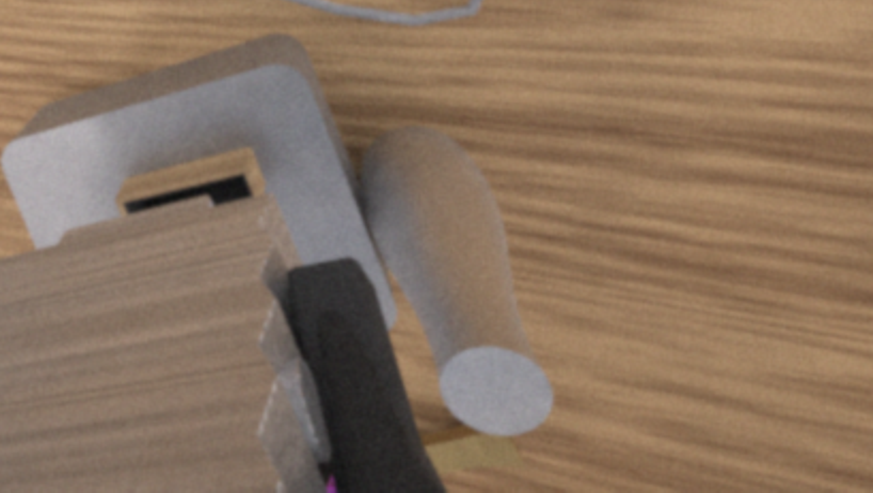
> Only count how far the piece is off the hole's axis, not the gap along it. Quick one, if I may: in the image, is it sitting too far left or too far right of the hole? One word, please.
left
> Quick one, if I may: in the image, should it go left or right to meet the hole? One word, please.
right
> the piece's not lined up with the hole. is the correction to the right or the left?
to the right
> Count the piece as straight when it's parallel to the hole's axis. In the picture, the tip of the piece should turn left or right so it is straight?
right
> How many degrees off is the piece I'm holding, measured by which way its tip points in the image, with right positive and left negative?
-3°
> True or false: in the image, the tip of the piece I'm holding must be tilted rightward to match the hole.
True
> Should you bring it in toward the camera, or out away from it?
Out away from it
